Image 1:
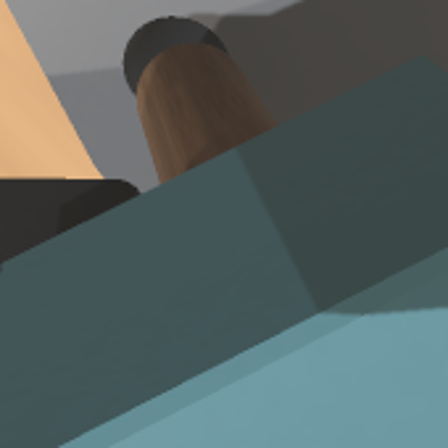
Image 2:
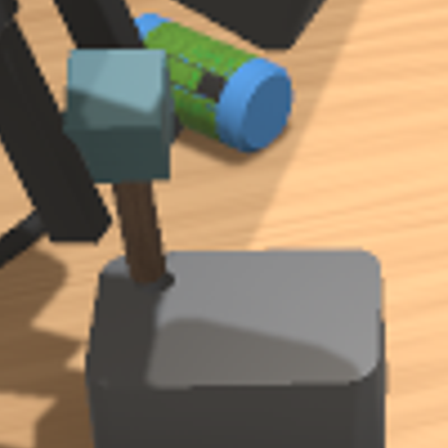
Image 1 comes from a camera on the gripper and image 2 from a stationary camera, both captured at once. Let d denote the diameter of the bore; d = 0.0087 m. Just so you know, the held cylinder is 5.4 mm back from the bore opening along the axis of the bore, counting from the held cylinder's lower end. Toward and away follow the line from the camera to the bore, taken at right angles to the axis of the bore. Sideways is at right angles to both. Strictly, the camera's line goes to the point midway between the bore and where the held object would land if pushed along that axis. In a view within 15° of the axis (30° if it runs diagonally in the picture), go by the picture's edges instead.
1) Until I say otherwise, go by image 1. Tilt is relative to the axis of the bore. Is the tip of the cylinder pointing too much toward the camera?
No
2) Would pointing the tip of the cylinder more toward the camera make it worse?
No
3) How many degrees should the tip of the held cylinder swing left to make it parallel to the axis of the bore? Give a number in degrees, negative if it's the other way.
-11
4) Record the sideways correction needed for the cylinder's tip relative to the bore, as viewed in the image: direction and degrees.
Right, 11°
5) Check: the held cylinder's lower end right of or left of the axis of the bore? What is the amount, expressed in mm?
right, 2.1 mm
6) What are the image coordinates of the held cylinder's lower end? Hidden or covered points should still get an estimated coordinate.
[192, 97]
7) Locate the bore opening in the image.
[177, 68]
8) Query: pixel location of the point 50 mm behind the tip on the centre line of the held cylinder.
[315, 356]
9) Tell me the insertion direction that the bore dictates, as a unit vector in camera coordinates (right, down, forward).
[0.10, -0.40, 0.91]
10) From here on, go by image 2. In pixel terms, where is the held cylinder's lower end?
[147, 267]
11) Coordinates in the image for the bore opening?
[154, 280]
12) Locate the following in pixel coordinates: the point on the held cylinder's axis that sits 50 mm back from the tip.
[123, 139]
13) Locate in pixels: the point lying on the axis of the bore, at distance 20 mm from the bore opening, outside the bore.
[147, 207]
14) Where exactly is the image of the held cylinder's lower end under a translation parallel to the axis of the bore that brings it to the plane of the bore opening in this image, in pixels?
[149, 286]
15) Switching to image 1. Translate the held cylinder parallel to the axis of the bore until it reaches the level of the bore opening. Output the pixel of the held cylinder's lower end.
[207, 71]
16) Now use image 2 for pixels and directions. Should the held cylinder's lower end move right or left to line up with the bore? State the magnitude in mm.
right, 1.4 mm
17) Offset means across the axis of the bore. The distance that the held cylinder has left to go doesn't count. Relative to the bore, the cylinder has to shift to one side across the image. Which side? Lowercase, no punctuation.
right
